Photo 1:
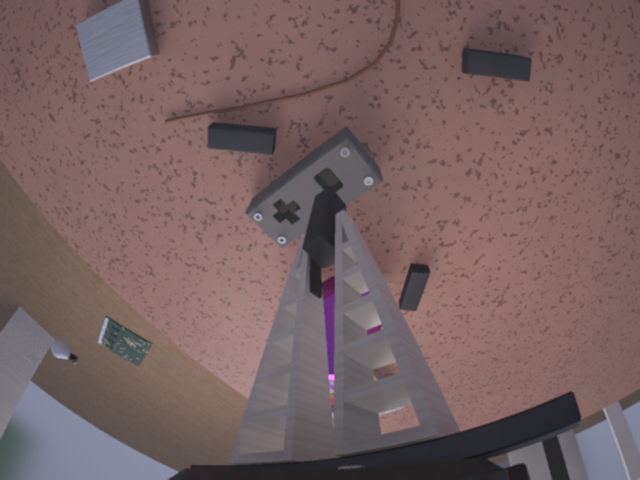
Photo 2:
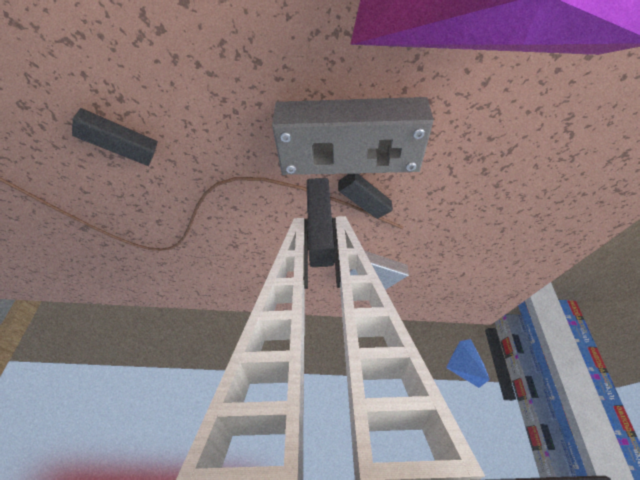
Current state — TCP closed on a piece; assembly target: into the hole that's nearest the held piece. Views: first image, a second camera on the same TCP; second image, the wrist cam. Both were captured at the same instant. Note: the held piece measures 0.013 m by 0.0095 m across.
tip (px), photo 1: (330, 202)
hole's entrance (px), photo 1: (328, 181)
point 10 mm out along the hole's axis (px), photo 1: (328, 190)
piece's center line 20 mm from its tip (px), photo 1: (326, 228)
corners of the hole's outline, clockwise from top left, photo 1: (312, 177), (328, 166), (344, 185), (329, 196)
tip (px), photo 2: (317, 188)
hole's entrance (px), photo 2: (322, 154)
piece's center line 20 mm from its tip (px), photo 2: (319, 225)
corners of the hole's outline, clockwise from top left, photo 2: (311, 143), (332, 143), (333, 165), (313, 165)
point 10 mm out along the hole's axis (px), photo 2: (322, 169)
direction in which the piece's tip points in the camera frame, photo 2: [-0.04, -0.82, 0.57]
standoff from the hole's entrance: 22 mm
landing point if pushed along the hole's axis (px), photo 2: (319, 154)
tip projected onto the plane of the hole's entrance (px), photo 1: (332, 180)
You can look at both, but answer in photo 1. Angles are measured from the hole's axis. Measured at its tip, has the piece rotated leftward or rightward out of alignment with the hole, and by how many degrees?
Rightward, 3°
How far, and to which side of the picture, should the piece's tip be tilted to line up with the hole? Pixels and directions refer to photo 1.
3° to the left
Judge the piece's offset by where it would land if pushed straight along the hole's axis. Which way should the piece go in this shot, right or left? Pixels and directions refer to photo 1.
It should go left.
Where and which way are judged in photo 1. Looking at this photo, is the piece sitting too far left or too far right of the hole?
It's sitting too far right.
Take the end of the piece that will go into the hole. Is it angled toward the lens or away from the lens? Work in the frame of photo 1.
Toward the lens
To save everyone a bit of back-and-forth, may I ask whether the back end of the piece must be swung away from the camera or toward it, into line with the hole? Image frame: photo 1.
Toward
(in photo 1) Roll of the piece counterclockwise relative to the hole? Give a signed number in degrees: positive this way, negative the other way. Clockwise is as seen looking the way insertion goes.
-1
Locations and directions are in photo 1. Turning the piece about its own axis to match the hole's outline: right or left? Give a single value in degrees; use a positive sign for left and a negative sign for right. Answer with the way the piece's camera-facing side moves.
1
